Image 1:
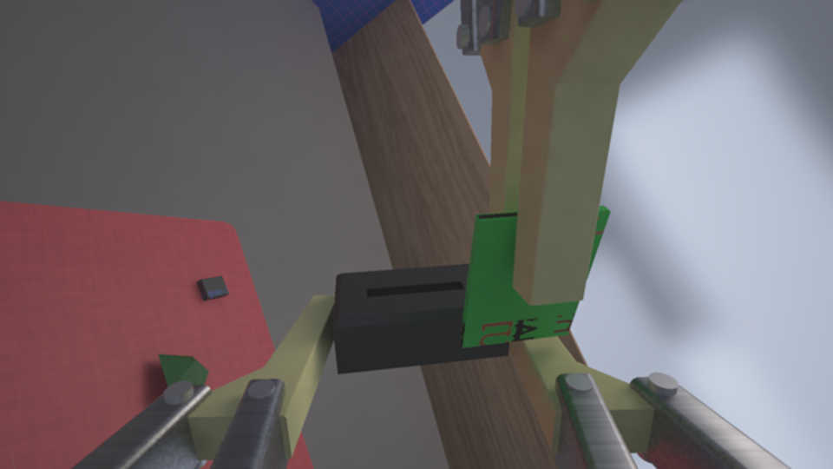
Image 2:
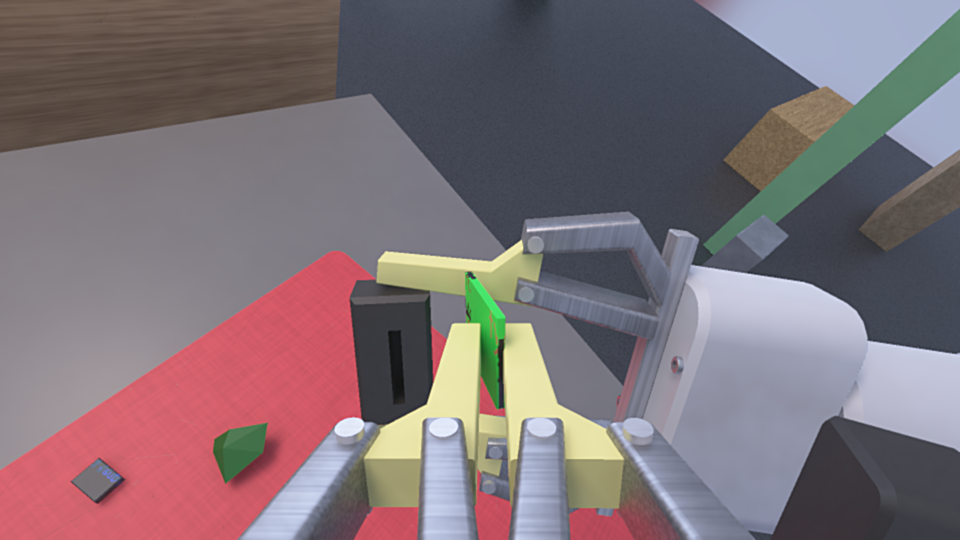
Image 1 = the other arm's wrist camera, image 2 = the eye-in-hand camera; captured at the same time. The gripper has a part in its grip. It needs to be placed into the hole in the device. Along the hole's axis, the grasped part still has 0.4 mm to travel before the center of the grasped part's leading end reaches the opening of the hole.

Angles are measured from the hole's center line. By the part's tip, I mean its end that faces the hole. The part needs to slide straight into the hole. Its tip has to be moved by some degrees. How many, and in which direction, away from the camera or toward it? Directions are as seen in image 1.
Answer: 7 degrees, toward the camera.

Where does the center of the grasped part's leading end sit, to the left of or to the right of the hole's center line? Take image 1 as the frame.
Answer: Right

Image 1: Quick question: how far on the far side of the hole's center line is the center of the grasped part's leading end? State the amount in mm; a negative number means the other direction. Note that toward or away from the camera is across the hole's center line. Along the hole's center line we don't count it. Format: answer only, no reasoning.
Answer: -15.8

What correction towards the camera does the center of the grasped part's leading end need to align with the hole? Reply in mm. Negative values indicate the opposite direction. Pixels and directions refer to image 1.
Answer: -15.8
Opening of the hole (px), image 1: [415, 288]
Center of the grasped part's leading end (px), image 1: [514, 338]
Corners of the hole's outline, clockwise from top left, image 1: [366, 288], [461, 281], [464, 289], [367, 297]
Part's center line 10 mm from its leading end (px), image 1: [522, 304]
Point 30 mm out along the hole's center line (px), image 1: [416, 180]
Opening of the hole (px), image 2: [396, 368]
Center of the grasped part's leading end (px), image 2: [469, 309]
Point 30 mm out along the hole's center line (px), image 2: [389, 434]
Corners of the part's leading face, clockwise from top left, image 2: [464, 271], [471, 271], [473, 345], [466, 346]
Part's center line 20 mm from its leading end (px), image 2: [487, 341]
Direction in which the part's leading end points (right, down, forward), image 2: [-0.25, -0.31, 0.92]
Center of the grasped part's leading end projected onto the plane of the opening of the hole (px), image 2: [469, 309]
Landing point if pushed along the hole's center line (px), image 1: [514, 339]

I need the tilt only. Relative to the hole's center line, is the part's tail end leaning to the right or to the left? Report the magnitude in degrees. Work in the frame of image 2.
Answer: 8 deg right

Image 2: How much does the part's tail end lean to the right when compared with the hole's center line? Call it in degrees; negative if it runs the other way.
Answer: 8
